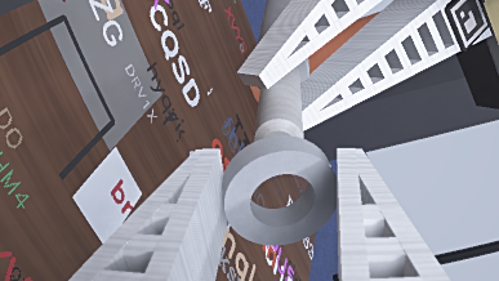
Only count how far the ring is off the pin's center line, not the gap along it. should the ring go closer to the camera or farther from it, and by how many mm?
farther from the camera, 3.2 mm

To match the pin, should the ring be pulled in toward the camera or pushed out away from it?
Pushed out

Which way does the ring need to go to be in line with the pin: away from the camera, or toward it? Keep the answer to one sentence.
It needs to go away from the camera.

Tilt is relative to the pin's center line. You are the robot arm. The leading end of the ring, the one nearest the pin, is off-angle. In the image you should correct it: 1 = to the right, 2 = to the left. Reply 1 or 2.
1
